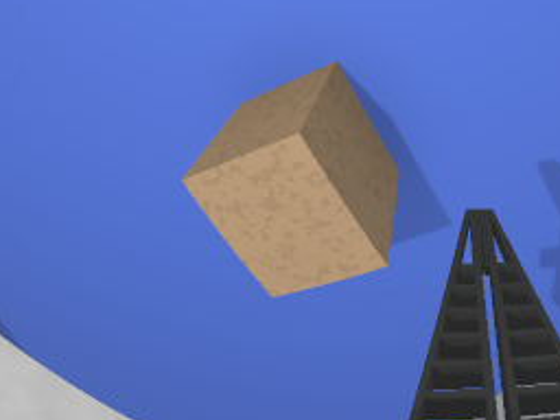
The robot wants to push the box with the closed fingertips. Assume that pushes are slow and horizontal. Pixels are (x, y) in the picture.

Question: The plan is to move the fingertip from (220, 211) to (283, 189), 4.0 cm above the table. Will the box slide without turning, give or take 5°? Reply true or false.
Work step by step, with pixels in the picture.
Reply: In the picture, it goes mostly right.
The center of mass is at (303, 177). Projected to the push's height, it's at (299, 185).
The push's line passes through the center of mass.
Pushing right, through the center of mass, slides it with almost no turn.
Answer: true
